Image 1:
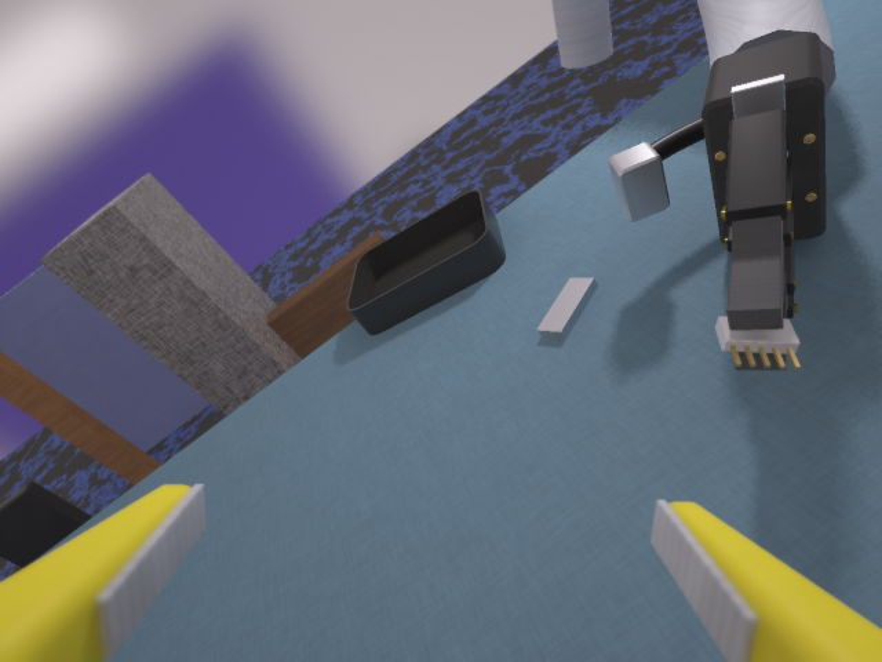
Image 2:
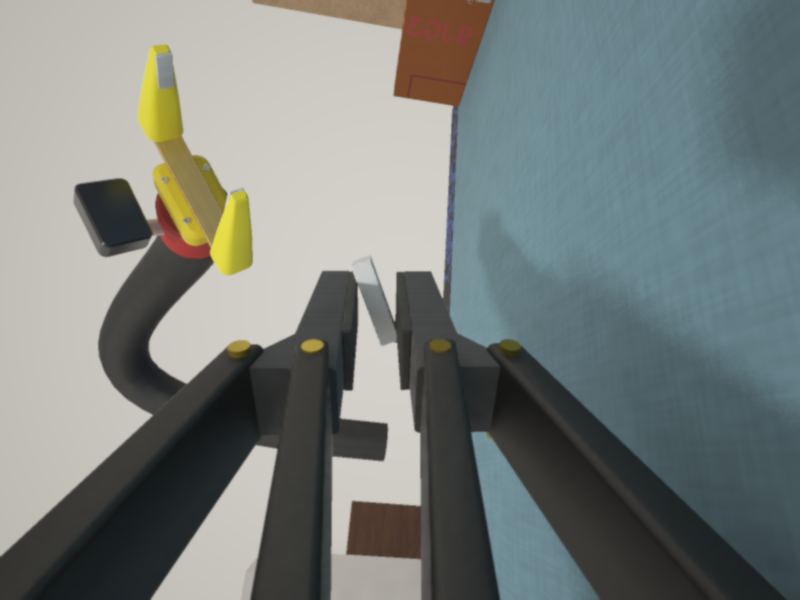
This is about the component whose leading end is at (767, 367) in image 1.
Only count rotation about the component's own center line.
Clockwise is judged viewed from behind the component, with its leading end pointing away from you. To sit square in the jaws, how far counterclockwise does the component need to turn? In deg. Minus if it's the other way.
-20
